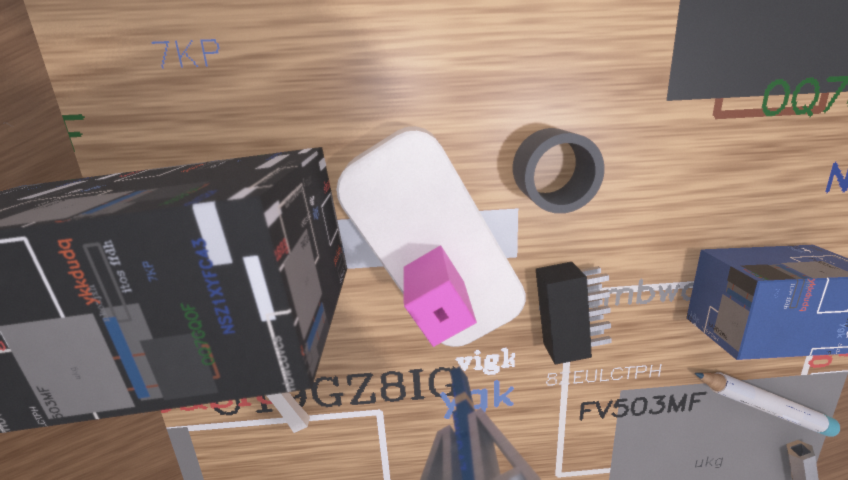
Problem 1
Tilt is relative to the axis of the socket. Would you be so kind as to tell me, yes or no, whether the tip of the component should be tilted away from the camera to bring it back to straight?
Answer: Yes

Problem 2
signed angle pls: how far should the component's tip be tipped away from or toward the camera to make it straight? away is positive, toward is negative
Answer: +2°

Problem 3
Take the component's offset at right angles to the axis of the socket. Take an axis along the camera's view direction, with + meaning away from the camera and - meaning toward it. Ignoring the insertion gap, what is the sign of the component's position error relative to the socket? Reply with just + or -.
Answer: +

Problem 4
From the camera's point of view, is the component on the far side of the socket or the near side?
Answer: The far side

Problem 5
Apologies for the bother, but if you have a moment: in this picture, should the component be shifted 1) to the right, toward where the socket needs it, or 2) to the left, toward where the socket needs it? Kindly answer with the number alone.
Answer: 2

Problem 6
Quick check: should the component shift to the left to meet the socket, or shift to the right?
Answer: It should shift to the left.
